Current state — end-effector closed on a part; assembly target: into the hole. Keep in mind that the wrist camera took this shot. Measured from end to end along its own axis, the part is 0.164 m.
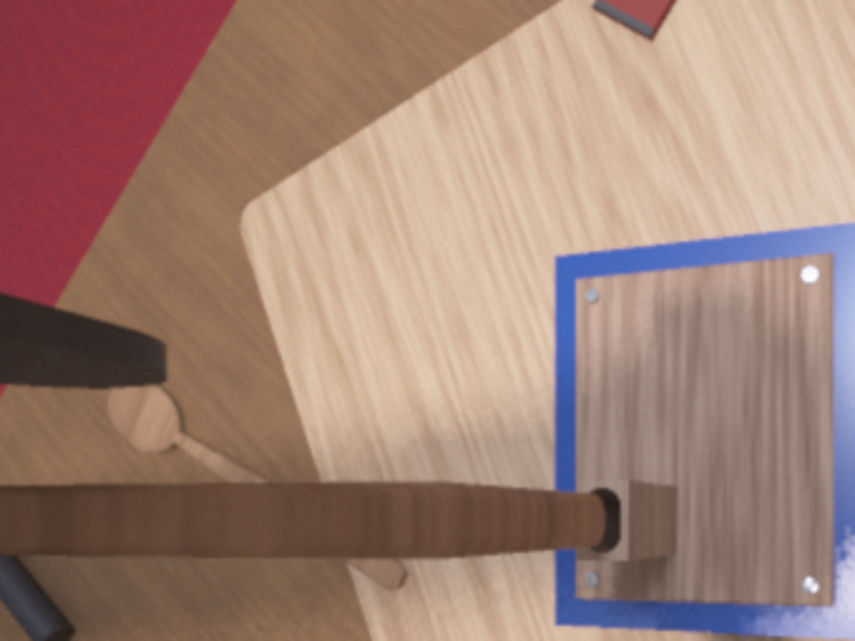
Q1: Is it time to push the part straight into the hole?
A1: Yes. It's lined up and straight, so slide it straight in.

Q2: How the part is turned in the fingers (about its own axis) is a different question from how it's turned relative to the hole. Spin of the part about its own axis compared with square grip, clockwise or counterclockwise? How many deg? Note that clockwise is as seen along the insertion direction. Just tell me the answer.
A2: 0°

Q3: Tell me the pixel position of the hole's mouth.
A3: (602, 520)

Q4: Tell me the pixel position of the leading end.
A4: (596, 520)

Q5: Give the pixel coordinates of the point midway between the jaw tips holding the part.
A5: (130, 520)

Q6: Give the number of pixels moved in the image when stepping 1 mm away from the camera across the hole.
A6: 4.2

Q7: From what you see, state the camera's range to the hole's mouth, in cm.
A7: 18.1 cm

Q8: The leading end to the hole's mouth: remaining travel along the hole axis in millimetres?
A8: 3 mm

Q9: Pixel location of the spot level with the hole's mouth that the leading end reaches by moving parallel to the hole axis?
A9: (602, 520)
